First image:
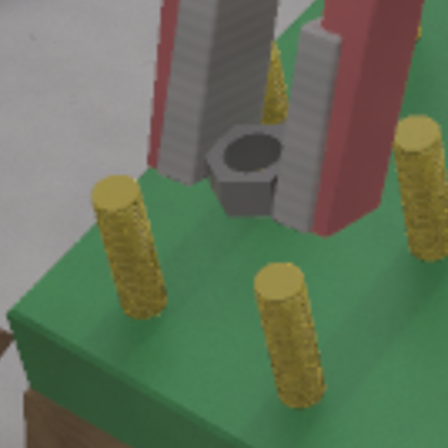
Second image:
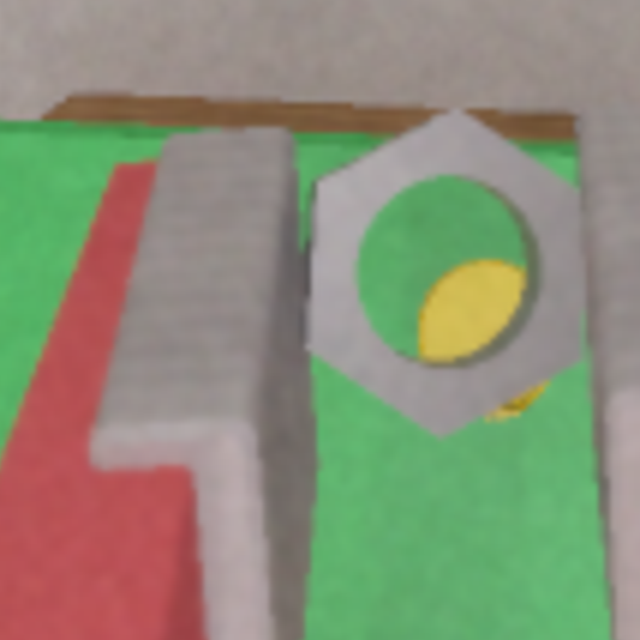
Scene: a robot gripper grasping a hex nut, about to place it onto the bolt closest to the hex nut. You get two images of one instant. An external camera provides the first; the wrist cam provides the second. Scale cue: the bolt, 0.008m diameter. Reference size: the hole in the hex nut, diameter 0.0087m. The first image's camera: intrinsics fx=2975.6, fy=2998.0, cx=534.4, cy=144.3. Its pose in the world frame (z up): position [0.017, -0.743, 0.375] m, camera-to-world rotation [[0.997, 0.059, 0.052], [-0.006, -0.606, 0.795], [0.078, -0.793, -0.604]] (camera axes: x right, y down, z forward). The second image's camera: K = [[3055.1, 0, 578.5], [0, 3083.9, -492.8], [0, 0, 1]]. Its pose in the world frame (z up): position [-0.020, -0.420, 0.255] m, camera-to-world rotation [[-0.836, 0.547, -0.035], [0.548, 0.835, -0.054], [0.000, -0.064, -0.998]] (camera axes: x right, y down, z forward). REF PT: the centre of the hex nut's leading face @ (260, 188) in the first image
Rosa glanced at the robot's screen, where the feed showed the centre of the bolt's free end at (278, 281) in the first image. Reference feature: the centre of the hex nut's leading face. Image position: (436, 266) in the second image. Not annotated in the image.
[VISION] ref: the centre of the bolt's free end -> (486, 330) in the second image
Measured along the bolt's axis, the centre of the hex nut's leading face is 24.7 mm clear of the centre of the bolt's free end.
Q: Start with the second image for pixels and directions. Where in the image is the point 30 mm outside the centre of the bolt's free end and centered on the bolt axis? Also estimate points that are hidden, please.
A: (474, 292)
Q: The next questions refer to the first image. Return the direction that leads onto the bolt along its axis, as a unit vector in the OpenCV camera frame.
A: [0.07, 0.65, 0.75]
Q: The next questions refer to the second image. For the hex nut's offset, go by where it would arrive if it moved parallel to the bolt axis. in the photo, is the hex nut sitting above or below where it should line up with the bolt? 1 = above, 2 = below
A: 1
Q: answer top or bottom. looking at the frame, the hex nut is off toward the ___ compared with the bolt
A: top
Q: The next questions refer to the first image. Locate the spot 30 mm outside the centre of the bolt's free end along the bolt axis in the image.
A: (251, 152)
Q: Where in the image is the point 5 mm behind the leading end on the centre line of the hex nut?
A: (254, 162)
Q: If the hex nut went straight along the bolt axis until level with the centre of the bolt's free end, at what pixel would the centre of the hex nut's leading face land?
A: (282, 293)
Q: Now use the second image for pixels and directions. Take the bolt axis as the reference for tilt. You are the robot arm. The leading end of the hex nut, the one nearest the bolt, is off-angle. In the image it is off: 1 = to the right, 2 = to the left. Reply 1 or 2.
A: 2
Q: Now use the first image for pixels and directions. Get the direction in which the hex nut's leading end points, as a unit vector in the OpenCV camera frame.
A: [0.11, 0.76, 0.64]
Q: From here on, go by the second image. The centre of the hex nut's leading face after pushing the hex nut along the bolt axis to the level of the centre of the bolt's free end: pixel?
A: (451, 301)
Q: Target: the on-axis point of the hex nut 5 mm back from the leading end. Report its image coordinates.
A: (446, 270)
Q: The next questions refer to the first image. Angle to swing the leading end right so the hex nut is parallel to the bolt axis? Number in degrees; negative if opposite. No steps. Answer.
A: -1
